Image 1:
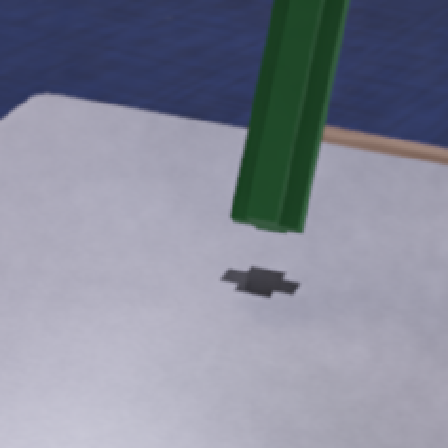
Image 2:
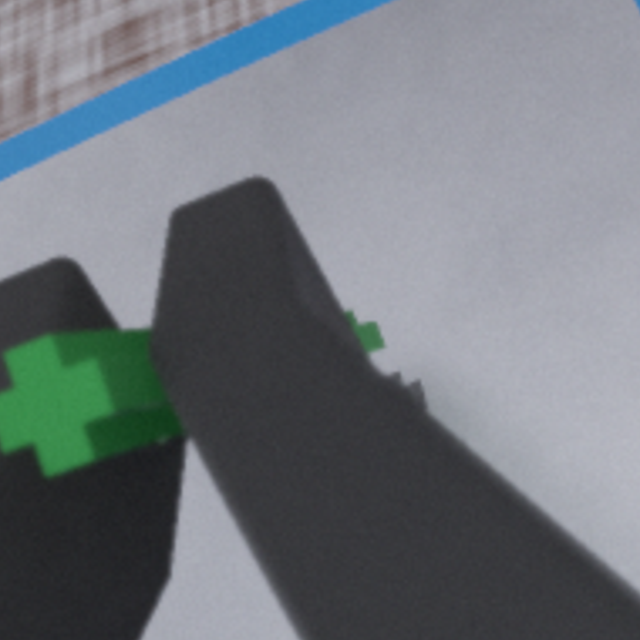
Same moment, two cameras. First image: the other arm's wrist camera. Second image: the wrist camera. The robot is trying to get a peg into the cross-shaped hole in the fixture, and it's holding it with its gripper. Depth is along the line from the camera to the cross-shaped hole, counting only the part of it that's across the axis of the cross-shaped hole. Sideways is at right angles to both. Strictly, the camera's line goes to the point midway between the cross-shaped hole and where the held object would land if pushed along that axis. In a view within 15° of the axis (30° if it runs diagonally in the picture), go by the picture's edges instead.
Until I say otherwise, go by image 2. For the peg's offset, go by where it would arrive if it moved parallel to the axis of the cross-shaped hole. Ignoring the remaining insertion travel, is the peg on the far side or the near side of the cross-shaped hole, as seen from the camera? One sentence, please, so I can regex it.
It is on the far side.
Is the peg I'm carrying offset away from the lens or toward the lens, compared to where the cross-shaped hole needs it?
It's offset away from the lens.
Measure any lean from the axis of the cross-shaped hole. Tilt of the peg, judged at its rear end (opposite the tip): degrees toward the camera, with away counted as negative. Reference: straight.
26°
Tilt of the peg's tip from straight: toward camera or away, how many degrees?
Away, 26°
